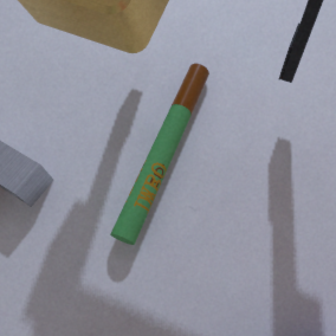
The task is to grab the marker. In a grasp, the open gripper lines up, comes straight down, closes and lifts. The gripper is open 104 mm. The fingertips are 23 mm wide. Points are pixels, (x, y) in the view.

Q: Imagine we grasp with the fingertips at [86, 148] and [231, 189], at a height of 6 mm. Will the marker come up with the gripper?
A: Yes
